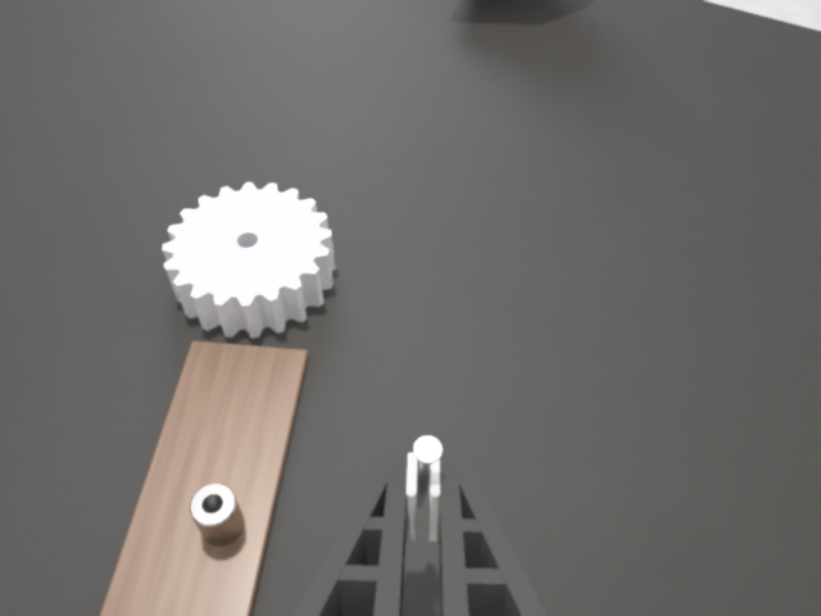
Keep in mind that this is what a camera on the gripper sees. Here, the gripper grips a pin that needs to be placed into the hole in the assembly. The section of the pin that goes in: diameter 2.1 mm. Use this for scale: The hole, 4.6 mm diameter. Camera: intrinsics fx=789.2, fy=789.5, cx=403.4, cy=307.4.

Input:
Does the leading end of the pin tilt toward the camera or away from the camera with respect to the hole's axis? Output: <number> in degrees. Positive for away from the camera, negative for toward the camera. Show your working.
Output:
If it were straight, the pin would be seen about 24° from end-on
It's seen about 19° from end-on
Its back end leans 24 - 19 = 5° toward the camera, so its leading end points away from the camera
Answer: 5

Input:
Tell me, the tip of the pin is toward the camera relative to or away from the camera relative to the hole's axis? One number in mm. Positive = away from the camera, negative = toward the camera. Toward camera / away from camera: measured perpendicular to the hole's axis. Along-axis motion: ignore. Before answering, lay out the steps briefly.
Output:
Leading end at [419, 507], hole at [212, 503]
Gap along the axis ≈ 3.1 mm
Pushed straight in, it lands at [419, 514]
Its miss has a component of 65.3 px toward the camera
Scale that way ≈ 4.55 px/mm
Offset = 65.3 / 4.55 = 14.4 mm
Answer: -14.4

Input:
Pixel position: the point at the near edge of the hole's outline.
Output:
[214, 513]

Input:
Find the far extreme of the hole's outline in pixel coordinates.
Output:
[211, 493]

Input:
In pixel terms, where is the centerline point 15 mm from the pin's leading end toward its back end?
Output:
[423, 480]

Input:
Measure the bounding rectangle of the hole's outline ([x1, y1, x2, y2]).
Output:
[201, 493, 223, 514]

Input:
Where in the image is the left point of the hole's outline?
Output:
[201, 506]

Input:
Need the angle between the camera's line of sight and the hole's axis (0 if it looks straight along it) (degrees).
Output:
28°

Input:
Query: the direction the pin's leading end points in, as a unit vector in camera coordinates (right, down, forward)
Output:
[-0.03, 0.55, 0.84]

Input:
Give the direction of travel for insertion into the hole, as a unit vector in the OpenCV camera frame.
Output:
[0.01, 0.62, 0.78]

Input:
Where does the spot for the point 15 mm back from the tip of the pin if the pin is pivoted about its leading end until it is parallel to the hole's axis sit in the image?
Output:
[419, 473]
